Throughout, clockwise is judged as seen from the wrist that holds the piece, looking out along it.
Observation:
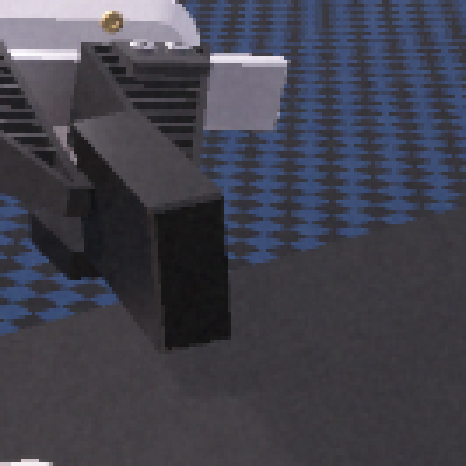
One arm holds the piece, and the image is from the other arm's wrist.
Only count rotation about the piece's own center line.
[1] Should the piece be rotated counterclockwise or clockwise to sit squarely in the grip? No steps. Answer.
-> Counterclockwise
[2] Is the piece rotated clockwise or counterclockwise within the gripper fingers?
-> Clockwise
